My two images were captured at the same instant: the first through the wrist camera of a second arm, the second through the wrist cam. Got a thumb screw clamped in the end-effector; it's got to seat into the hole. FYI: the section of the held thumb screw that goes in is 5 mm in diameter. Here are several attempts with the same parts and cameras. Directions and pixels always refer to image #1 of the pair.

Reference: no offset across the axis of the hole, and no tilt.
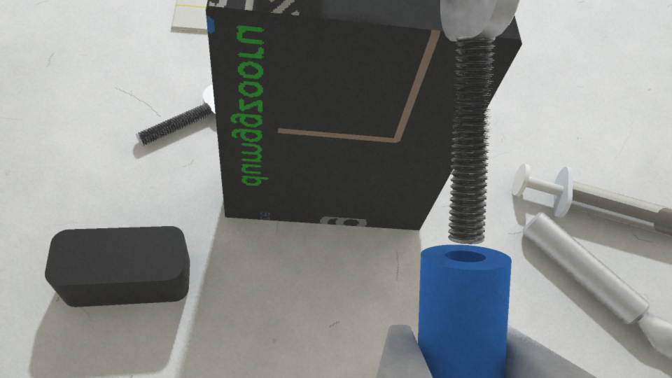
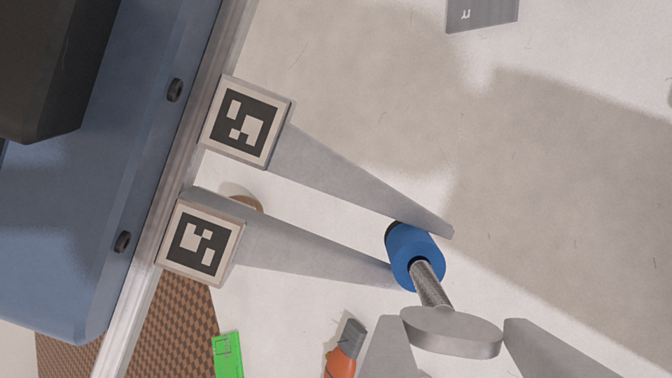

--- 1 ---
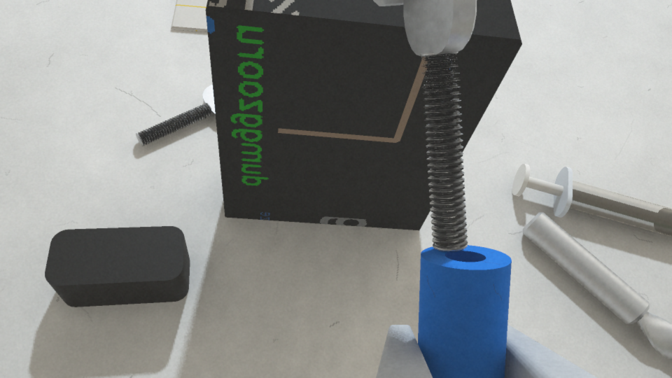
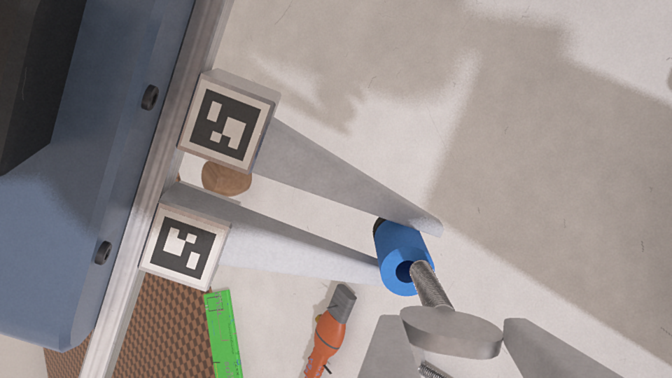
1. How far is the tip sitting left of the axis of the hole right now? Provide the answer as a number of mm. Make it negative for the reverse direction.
2.1

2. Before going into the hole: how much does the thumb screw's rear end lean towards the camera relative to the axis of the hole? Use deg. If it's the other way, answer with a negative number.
5

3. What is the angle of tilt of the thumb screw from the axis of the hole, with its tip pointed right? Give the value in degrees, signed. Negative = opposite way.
5
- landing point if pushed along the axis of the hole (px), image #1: [449, 251]
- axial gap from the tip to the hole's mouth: 0.7 mm

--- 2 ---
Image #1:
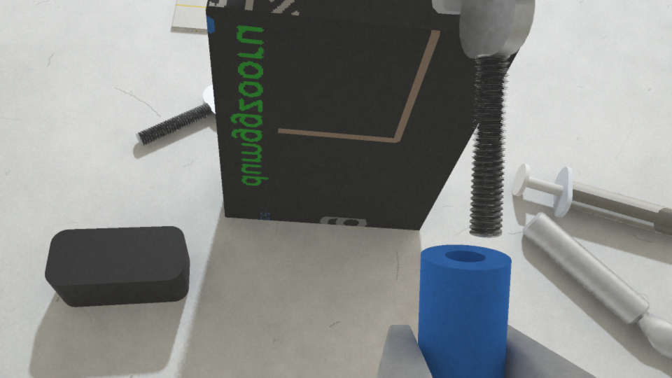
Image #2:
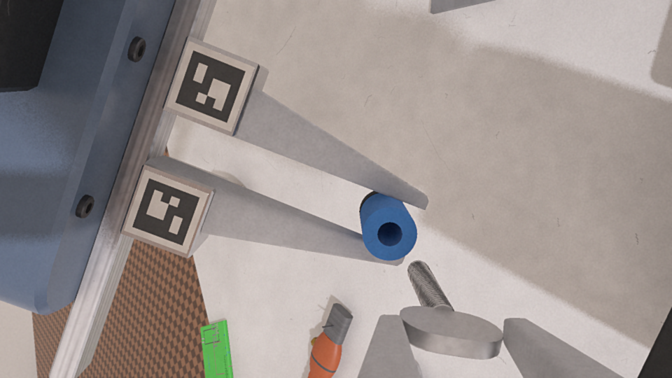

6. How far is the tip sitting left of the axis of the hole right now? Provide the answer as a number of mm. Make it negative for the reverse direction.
-2.6

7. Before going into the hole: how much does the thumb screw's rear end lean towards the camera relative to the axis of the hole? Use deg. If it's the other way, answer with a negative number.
-1

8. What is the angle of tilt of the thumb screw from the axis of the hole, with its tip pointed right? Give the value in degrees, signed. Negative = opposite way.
1
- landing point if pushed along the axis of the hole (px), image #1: [485, 240]
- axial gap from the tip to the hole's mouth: 0.9 mm

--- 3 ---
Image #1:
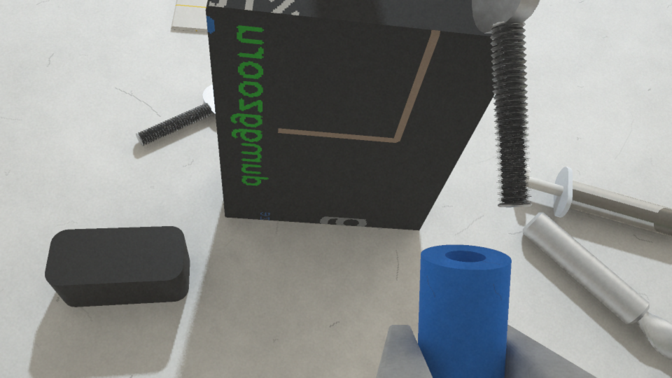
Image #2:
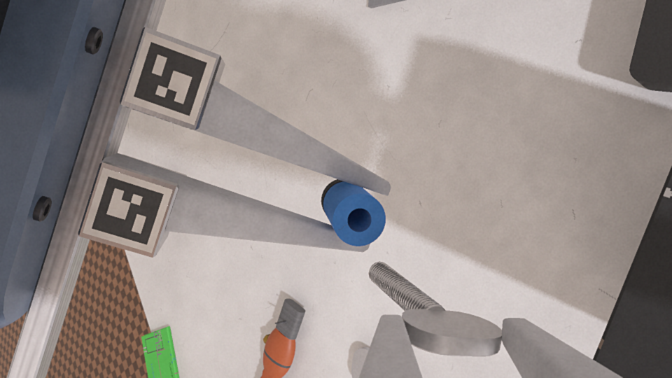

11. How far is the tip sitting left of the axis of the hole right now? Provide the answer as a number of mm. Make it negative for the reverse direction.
-6.3

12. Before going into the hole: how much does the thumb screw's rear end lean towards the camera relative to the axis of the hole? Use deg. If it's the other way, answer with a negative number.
-7

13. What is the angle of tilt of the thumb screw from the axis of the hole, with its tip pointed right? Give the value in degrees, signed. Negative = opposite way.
5
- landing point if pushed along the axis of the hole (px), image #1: [512, 243]
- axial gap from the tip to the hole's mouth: 5.6 mm

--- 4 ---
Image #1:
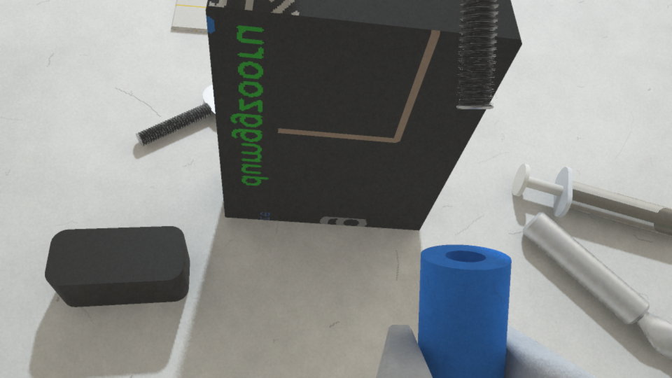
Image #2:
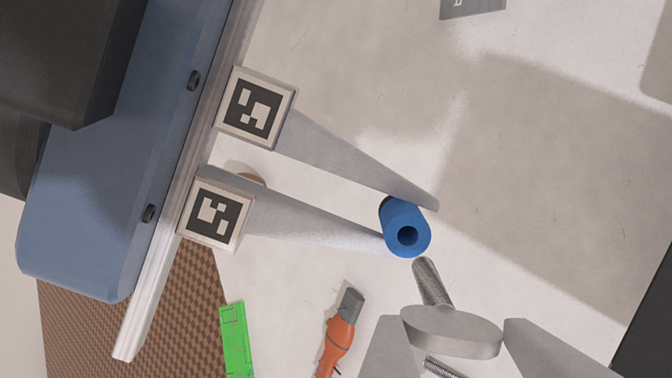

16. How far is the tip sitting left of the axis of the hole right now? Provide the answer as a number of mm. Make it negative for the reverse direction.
-0.3

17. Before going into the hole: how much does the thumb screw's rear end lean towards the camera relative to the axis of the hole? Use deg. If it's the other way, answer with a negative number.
1

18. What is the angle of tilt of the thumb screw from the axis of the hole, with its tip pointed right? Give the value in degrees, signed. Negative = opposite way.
0
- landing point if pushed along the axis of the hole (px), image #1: [467, 253]
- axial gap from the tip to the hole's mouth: 19.8 mm

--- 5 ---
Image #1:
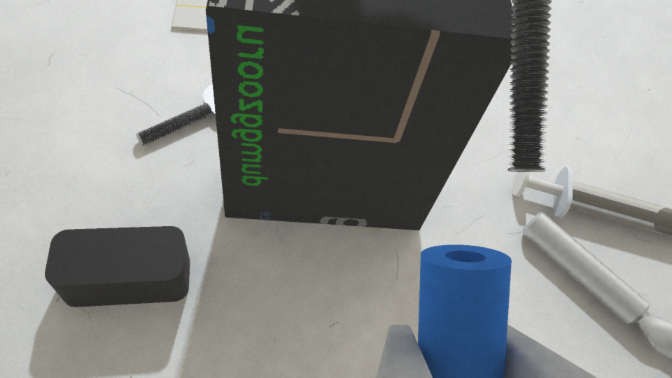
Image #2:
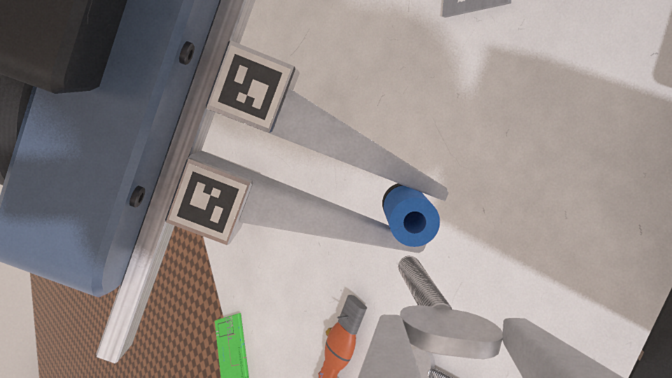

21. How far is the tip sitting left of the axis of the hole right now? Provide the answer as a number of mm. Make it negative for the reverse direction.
-7.2

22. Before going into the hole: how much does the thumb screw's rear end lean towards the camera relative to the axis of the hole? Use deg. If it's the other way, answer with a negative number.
-5

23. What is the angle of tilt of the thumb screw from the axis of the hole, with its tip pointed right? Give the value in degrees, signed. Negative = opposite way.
2
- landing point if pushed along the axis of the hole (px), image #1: [520, 256]
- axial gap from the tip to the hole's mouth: 11.6 mm
